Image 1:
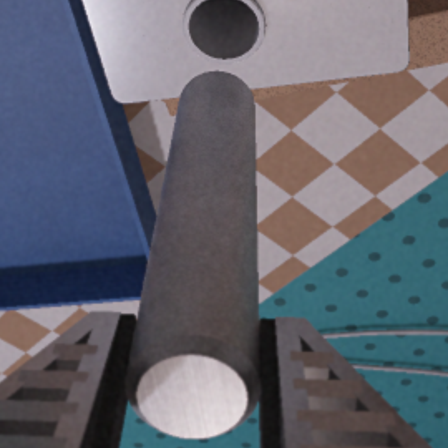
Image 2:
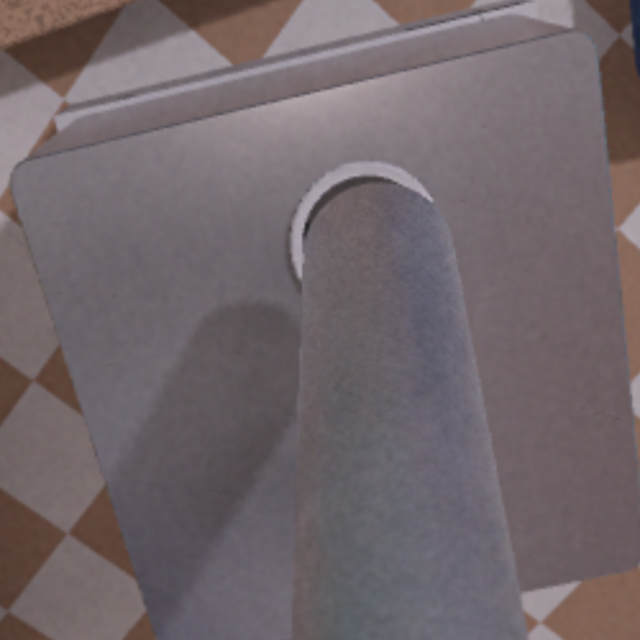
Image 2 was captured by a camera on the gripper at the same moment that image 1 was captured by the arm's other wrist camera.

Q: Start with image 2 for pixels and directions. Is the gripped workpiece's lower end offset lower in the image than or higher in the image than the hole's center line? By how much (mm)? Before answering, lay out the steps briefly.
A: Tip at (377, 252), hole at (366, 244)
Gap along the axis ≈ 30.8 mm
Pushed straight in, it lands at (365, 210)
Its miss has a component of 33.5 px up in the image
Scale that way ≈ 6.74 px/mm
Offset = 33.5 / 6.74 = 5.0 mm
Answer: higher, 5.0 mm
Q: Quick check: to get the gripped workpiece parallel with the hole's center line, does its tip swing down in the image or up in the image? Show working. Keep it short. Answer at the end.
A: Tip at (377, 252)
50 mm back along its center line: (393, 452)
If it were straight, that would be at (408, 357)
The difference has a component of 97.6 px down in the image
At about 9.71 px/mm, that's 97.6 / 9.71 = 10.1 mm
Its rear end leans asin(10.1 / 50) = 12° that way, so its tip points up in the image
Answer: down
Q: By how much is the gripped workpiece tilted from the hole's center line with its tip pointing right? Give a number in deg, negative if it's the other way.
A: 1
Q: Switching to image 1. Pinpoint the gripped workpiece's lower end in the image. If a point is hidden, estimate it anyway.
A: (217, 104)
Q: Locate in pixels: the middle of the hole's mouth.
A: (223, 28)
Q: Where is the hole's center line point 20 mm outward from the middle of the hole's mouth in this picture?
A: (219, 65)
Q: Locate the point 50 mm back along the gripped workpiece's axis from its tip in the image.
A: (209, 197)
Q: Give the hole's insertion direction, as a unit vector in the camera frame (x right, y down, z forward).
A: [0.05, -0.65, 0.76]
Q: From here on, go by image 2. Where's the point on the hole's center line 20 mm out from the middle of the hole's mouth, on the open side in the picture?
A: (374, 272)
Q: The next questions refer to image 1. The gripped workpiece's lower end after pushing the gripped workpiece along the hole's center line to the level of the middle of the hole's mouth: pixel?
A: (223, 43)
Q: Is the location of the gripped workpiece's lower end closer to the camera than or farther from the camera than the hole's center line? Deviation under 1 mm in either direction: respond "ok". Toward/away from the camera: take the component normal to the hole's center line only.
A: farther
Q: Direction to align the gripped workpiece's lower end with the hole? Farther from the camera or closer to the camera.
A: closer
